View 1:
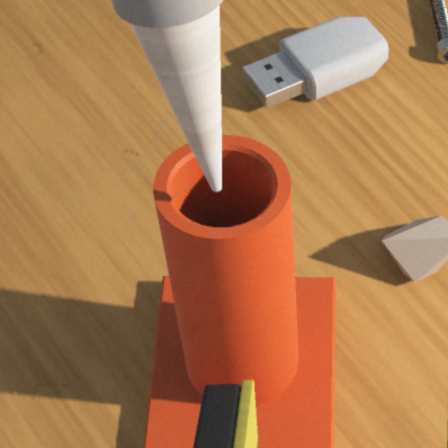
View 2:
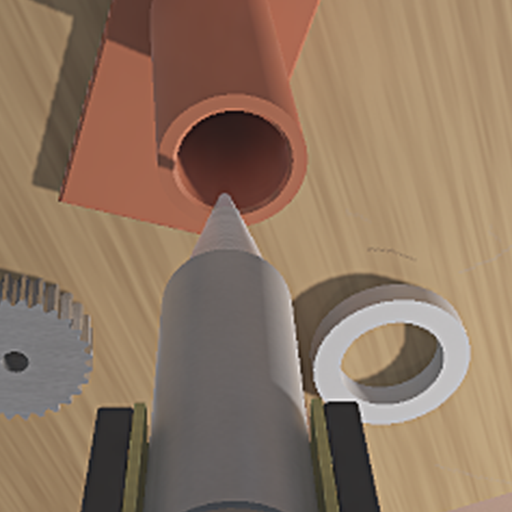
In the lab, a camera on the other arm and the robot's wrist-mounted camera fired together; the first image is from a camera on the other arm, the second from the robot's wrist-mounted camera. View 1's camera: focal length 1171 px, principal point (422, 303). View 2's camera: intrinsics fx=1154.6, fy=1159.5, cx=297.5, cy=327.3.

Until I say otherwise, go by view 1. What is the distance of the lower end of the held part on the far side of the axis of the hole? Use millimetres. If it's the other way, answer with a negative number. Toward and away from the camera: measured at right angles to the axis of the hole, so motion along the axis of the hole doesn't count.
-4.0
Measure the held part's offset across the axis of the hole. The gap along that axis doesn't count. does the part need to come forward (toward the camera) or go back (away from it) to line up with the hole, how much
back, 4.0 mm
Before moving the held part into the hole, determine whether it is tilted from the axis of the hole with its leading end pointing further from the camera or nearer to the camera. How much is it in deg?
nearer, 9°
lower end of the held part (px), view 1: (216, 188)
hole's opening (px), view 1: (222, 185)
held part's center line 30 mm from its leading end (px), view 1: (180, 37)
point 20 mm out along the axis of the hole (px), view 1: (212, 102)
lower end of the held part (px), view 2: (224, 198)
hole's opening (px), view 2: (233, 163)
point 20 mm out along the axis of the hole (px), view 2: (244, 233)
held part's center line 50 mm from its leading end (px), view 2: (227, 357)
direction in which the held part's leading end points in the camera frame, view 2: [-0.06, -0.47, 0.88]
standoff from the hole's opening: 4.0 mm
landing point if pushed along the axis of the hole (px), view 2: (222, 185)
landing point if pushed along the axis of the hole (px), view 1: (218, 203)
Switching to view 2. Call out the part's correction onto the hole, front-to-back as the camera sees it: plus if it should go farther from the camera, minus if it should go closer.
-3.6 mm
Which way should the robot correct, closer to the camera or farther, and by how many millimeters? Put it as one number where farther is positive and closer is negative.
-3.6 mm
